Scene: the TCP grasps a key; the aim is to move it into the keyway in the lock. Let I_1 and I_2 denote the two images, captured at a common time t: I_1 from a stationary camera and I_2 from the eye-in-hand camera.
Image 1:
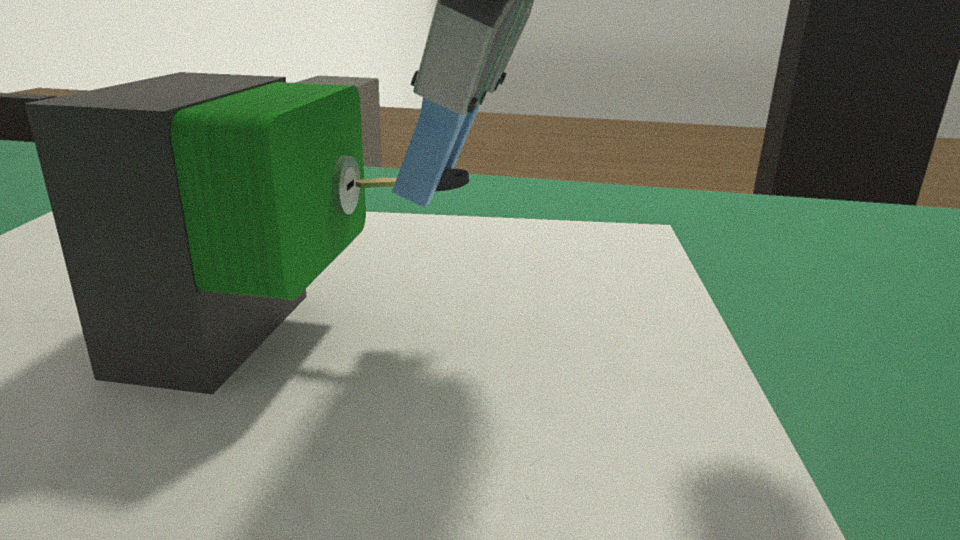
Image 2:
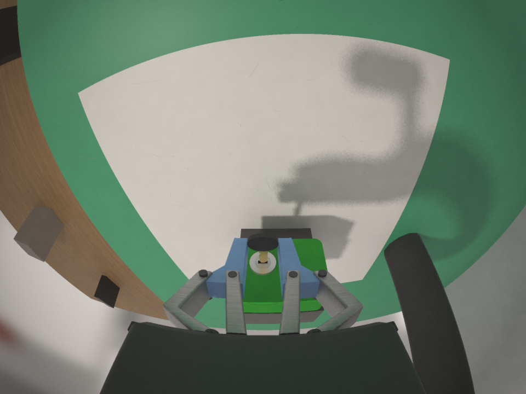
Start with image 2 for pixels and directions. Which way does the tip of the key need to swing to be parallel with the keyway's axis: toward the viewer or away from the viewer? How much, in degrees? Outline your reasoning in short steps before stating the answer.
If it were straight, the key would be seen about 29° from end-on
It's seen about 23° from end-on
Its tail end leans 29 - 23 = 6° toward the viewer, so its tip points away from the viewer
Answer: Toward, 6°
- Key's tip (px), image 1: x=356, y=183
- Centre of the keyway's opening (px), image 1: x=350, y=185
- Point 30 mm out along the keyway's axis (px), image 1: x=431, y=191
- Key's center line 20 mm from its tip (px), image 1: x=410, y=180
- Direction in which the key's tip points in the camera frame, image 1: [-0.98, 0.01, 0.20]
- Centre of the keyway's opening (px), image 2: x=262, y=262
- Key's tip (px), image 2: x=262, y=261
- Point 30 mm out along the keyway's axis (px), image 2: x=262, y=240
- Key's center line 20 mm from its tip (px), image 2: x=262, y=250
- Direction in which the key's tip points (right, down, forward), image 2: [0.00, 0.67, 0.75]
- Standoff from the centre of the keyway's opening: 2.4 mm
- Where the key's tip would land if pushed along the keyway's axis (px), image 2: x=262, y=263
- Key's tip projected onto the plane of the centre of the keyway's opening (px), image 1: x=350, y=182
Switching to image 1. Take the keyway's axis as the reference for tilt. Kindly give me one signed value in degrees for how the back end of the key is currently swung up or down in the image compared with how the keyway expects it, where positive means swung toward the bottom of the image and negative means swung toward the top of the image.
-6°
